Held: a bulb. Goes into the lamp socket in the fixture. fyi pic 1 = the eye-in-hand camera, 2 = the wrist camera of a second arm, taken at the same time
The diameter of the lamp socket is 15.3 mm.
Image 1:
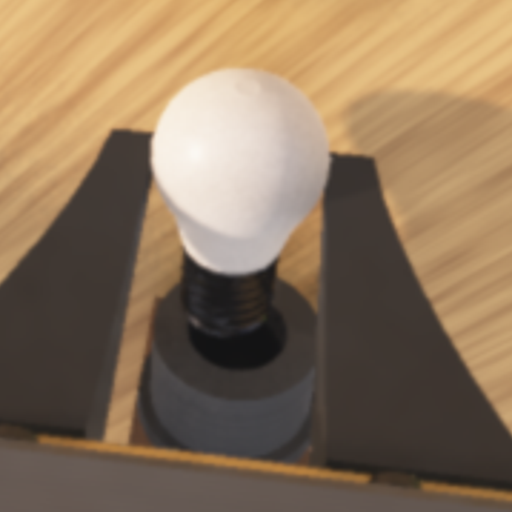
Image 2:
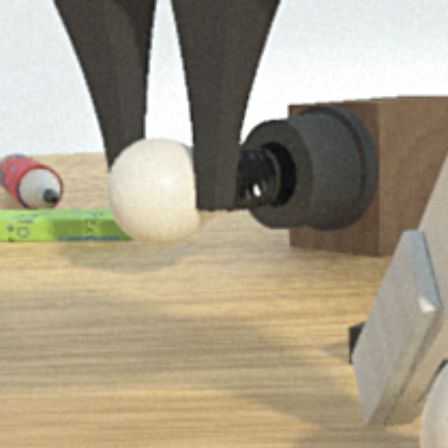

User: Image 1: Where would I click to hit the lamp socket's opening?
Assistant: (237, 329)

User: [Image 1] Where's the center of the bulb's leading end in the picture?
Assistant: (225, 302)

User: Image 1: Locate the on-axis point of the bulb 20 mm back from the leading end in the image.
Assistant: (235, 205)

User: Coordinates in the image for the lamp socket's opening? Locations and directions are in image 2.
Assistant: (273, 174)

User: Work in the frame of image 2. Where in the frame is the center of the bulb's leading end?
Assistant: (260, 176)

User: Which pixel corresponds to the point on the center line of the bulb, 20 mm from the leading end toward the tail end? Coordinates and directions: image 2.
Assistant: (192, 186)

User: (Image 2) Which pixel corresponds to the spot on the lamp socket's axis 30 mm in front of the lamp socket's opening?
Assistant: (172, 186)

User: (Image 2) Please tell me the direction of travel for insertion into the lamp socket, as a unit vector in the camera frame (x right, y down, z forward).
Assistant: [0.82, -0.15, 0.56]

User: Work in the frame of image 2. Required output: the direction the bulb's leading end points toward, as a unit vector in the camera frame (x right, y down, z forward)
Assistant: [0.82, -0.16, 0.56]

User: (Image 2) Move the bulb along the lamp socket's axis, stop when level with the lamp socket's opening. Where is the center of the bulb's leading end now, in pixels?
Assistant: (280, 174)

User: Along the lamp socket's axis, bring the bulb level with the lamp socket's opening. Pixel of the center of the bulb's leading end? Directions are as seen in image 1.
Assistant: (222, 328)
